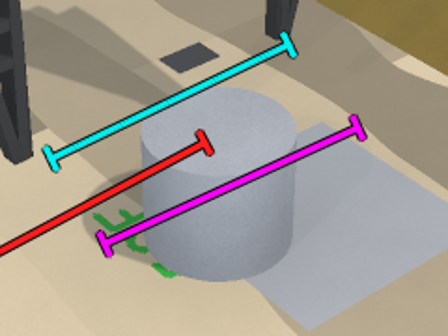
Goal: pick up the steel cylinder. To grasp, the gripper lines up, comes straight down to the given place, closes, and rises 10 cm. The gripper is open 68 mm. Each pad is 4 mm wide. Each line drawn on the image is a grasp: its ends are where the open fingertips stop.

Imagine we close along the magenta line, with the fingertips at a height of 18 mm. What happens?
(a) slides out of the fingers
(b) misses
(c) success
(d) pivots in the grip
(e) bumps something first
c
